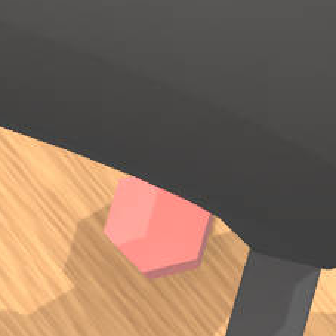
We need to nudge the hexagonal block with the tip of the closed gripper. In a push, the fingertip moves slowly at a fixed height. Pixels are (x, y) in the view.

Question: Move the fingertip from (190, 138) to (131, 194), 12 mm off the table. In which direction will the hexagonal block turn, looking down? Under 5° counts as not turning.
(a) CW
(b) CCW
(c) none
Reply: b
